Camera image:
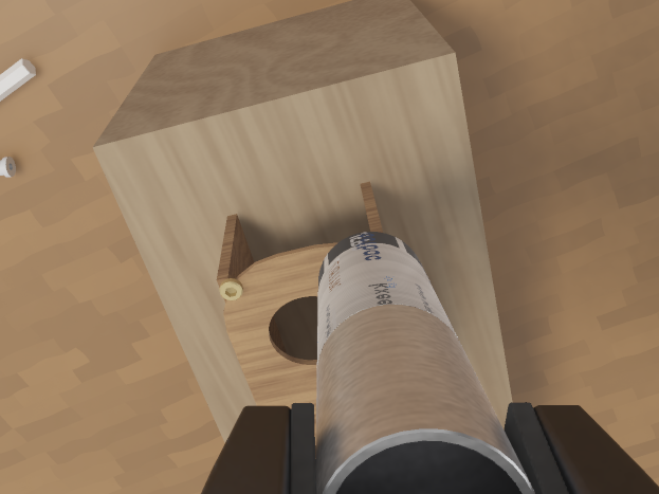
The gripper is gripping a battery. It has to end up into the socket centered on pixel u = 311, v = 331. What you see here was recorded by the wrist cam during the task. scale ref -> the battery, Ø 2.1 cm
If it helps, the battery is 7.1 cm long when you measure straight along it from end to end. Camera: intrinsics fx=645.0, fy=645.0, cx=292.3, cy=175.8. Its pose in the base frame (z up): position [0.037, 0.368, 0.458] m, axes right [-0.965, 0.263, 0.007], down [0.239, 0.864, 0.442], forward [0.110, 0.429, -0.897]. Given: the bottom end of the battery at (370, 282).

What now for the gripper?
Swing the battery's rear end 16.6° further from the camera, pivoting on its tip. Shift the battery 14.4 mm to the left and 32.6 mm further from the camera. Then guide it straight in.
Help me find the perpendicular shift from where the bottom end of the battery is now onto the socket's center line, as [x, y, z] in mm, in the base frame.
[19.0, 30.1, 0.0]
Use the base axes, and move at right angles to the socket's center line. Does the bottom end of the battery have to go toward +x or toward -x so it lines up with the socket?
+x
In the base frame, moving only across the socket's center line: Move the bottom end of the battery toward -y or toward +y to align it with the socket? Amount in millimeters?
+y, 30.1 mm
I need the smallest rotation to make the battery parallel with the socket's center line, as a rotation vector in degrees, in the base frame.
[-17, 1, 0]
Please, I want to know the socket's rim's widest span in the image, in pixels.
87 px
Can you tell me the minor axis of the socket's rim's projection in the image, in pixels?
68 px
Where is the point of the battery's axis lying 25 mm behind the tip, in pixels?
(382, 334)
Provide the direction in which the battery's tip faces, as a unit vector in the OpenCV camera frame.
[0.04, -0.17, 0.98]
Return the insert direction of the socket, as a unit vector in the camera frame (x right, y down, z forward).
[-0.01, -0.44, 0.90]
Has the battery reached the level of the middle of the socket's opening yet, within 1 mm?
no
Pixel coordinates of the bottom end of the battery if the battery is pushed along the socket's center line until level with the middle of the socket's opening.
(358, 216)
